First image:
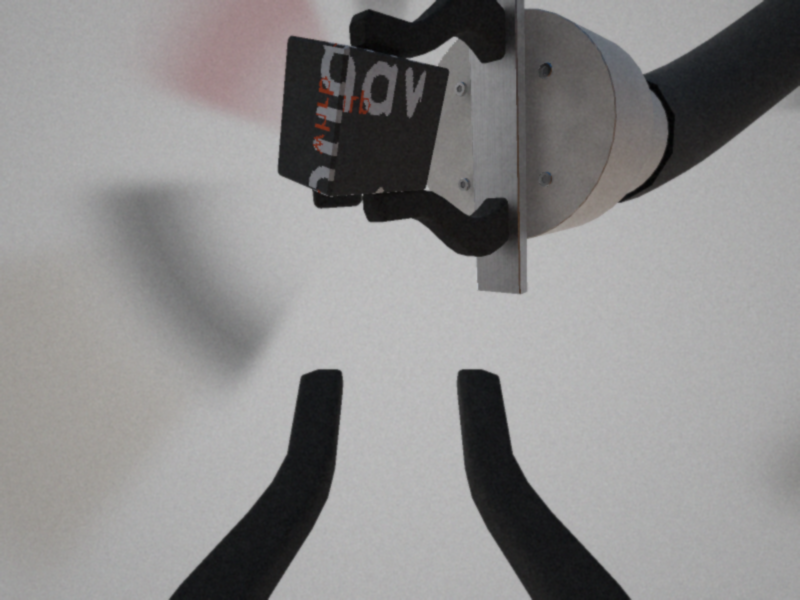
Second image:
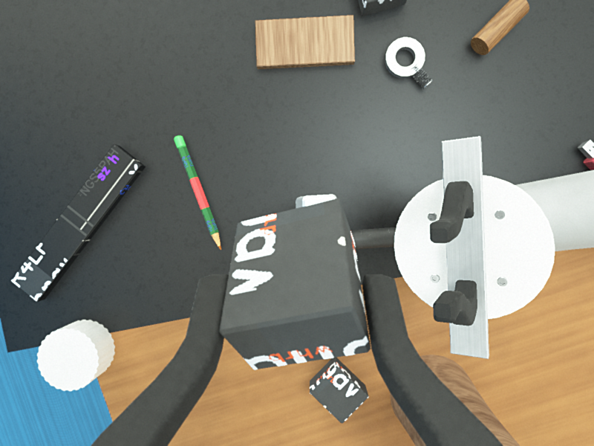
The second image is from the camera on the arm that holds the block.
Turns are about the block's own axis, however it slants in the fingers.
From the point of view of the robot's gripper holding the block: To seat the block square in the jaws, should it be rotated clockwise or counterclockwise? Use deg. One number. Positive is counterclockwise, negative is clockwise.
-18
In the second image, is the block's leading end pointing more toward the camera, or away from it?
Away
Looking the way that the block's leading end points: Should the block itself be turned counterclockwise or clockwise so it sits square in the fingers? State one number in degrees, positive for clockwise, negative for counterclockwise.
18
